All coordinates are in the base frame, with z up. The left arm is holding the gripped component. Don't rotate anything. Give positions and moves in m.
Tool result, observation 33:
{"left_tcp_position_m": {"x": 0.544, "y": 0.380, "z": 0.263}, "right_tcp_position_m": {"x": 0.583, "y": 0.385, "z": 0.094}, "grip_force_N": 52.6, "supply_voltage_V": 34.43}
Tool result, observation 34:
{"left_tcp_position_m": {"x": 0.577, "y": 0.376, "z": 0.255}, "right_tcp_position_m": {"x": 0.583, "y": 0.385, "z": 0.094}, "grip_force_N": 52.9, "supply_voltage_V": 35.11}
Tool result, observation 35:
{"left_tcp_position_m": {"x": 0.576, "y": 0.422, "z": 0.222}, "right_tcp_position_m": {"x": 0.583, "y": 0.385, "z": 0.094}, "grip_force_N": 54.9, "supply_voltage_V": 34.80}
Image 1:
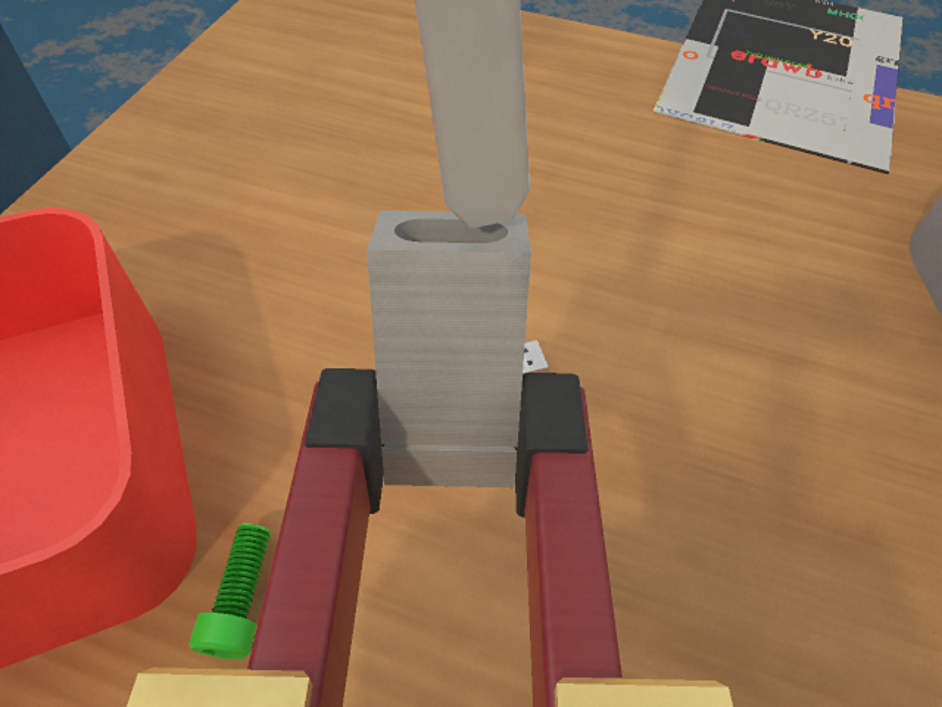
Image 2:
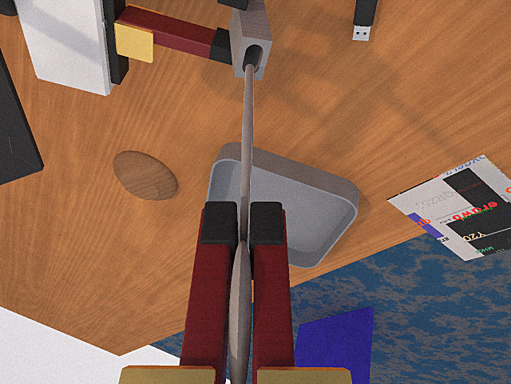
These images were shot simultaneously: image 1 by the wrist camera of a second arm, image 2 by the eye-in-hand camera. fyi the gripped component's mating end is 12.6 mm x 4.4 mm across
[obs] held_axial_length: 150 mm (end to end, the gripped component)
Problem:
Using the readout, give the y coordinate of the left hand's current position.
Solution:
0.422
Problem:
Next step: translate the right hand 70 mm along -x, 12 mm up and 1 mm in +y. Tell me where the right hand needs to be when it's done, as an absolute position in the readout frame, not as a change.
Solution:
{"x": 0.513, "y": 0.386, "z": 0.106}
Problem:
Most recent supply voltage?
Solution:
34.80 V
